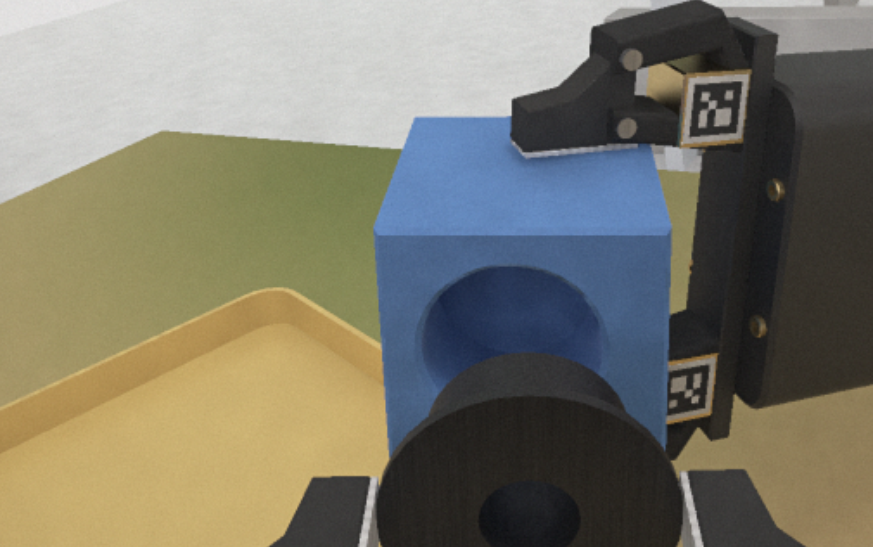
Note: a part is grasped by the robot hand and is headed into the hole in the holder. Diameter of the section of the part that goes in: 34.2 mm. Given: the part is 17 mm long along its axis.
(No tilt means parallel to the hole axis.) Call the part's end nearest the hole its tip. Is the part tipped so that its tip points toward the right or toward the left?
Its tip points toward the left.
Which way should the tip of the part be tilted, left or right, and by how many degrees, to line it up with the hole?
Right, 2 degrees
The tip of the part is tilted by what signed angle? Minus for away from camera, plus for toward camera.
+3°
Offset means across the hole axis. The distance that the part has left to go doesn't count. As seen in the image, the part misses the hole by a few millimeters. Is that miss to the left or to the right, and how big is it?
To the right, 3.6 mm
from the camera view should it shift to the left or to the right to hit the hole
to the left
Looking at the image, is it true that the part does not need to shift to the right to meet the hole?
Yes
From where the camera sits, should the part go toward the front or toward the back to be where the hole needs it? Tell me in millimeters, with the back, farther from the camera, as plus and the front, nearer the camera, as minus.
-1.5 mm
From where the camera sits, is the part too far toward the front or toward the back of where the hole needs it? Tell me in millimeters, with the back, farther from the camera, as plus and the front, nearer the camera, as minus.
+1.5 mm
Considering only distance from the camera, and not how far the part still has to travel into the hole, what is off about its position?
It is too far from the camera
